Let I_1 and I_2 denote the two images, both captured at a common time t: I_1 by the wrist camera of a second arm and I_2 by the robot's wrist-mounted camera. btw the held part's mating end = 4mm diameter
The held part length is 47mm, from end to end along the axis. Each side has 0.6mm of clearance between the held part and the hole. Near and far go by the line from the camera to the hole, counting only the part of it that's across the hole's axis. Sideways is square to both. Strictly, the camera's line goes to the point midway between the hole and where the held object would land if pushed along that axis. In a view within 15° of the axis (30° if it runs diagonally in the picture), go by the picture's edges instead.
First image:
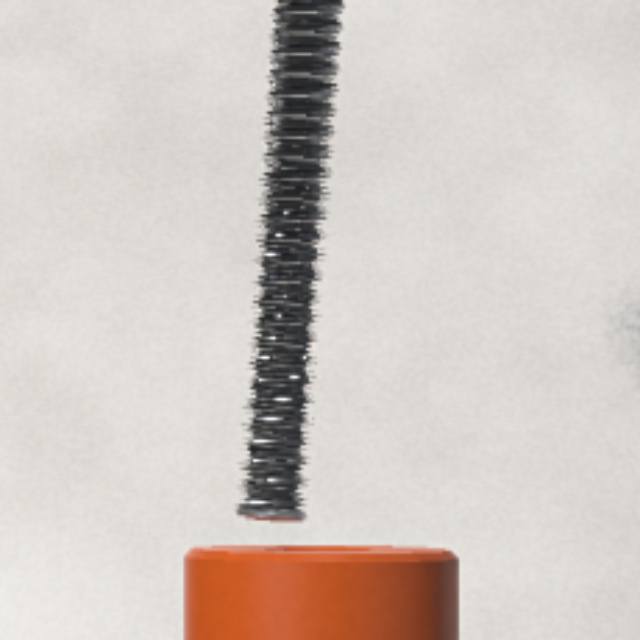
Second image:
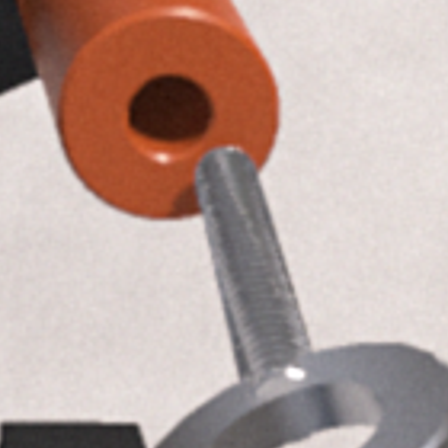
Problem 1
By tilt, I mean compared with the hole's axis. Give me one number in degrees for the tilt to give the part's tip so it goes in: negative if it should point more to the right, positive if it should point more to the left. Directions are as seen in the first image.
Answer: -4°
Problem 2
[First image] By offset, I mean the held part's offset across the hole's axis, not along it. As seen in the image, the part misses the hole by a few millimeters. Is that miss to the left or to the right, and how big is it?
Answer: To the left, 2.5 mm
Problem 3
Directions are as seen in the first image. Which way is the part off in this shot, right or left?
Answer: It's off to the left.
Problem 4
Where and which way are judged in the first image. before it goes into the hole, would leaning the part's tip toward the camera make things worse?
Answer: no
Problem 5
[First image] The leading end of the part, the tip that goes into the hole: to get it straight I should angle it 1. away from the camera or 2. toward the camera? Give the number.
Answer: 2
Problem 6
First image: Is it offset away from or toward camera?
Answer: Away
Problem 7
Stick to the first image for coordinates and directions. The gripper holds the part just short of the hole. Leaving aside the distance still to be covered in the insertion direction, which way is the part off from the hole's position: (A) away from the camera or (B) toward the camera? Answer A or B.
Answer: A
